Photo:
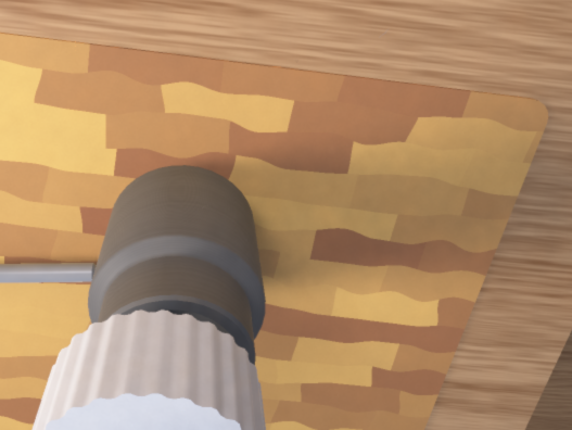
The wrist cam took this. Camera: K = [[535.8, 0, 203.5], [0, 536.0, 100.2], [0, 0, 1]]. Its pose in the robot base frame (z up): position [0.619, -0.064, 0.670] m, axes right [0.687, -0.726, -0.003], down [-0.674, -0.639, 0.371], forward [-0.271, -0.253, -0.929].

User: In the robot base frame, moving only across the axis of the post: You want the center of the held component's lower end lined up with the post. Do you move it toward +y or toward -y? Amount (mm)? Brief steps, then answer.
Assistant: Move to the right ≈ 4.0 mm, along [0.62, -0.78, 0.00]
Move away from the viewer ≈ 5.4 mm, along [-0.78, -0.62, 0.00]
y: 4.0 × -0.78 + 5.4 × -0.62 = -6.5 mm
Answer: -y, 6.5 mm

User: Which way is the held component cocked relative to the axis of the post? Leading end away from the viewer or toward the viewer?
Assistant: away

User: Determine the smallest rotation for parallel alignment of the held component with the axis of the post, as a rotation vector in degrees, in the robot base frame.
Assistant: [1, -1, 0]

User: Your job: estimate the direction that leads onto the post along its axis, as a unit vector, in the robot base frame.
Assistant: [0.00, 0.00, -1.00]

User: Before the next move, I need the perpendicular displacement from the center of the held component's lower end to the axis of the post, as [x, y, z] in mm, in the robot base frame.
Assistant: [-1.7, -6.5, 0.0]

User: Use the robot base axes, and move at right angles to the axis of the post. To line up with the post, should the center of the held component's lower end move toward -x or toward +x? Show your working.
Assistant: Move to the right ≈ 4.0 mm, along [0.62, -0.78, 0.00]
Move away from the viewer ≈ 5.4 mm, along [-0.78, -0.62, 0.00]
x: 4.0 × 0.62 + 5.4 × -0.78 = -1.7 mm
Answer: -x

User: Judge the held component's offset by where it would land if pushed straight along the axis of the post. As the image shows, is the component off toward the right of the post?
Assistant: No

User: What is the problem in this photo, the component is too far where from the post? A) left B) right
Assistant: A

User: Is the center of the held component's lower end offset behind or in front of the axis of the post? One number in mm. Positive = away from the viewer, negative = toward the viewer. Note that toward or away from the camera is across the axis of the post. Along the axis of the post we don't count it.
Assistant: -5.4

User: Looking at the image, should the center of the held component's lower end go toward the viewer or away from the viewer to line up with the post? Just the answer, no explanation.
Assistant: away
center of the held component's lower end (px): (155, 394)
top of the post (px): (173, 363)
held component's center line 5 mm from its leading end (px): (153, 412)
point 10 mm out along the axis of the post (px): (170, 394)
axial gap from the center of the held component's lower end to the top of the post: 14.9 mm
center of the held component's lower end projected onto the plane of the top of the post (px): (159, 347)
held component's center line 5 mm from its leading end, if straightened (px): (153, 412)
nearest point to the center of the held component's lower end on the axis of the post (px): (169, 411)
